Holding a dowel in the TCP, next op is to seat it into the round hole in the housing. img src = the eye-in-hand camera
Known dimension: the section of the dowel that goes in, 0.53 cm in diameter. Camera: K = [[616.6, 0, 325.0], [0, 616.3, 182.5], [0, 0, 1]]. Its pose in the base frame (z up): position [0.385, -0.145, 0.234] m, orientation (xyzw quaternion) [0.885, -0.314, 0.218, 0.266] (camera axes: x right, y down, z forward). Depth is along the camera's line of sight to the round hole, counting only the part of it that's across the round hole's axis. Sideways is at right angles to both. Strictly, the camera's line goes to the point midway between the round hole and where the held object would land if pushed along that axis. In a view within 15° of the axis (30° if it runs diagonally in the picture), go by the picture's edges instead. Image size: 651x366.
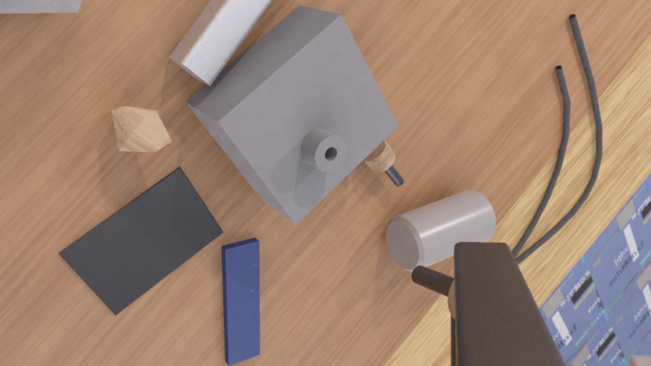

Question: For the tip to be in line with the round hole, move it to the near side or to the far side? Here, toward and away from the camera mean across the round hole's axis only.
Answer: Far side

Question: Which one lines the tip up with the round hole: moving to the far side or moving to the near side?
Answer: Far side

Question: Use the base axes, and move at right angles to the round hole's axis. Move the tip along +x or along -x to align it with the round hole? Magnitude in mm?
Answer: +x, 25.0 mm

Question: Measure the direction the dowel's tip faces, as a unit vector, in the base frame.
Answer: [-0.10, -0.18, -0.98]

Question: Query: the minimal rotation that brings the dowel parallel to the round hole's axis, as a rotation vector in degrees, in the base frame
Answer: [10, -6, 0]

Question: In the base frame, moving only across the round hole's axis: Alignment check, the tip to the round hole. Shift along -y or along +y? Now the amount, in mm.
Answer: -y, 12.0 mm

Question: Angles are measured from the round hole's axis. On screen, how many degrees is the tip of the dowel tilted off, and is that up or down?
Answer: 8.9°, down

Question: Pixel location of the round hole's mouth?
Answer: (331, 154)

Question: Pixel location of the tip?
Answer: (418, 274)

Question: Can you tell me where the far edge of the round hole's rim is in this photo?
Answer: (335, 157)

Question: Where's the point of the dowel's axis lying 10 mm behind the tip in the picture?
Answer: (443, 284)

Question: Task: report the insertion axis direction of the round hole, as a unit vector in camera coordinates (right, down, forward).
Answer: [-0.55, -0.33, 0.76]

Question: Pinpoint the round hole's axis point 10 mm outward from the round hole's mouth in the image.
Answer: (345, 161)

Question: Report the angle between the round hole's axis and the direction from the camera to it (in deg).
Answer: 39.3°

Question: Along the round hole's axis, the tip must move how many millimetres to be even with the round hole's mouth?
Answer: 84.3 mm

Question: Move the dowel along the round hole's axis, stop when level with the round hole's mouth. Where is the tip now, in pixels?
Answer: (271, 175)
